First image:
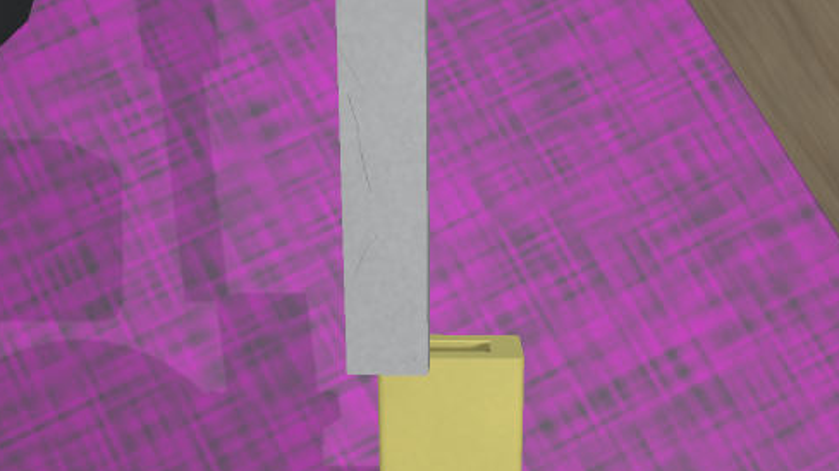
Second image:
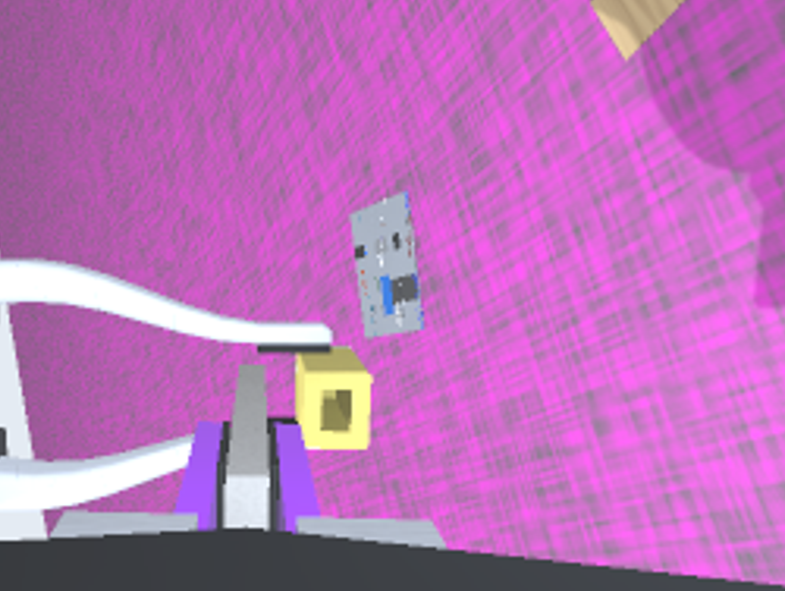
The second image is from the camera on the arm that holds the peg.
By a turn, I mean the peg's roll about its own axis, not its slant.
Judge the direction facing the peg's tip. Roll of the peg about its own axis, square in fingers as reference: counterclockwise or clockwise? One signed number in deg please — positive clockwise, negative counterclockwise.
0
